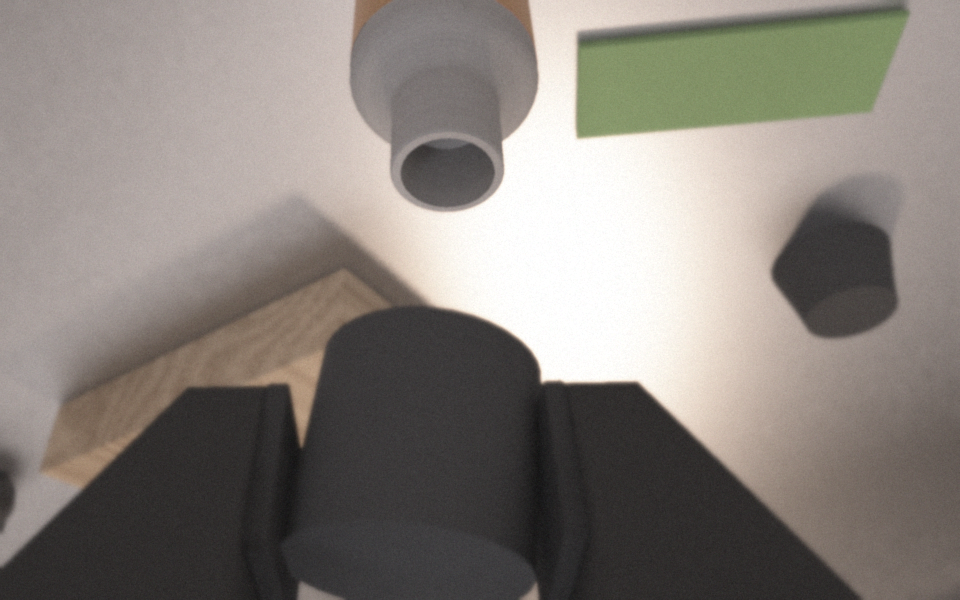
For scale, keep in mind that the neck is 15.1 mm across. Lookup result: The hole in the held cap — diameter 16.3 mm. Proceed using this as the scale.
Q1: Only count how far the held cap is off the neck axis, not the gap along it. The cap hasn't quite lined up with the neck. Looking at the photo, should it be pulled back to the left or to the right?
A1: It should be pulled back to the right.
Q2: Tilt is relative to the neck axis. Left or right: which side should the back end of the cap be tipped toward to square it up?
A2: Right
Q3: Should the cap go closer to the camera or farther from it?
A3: Farther
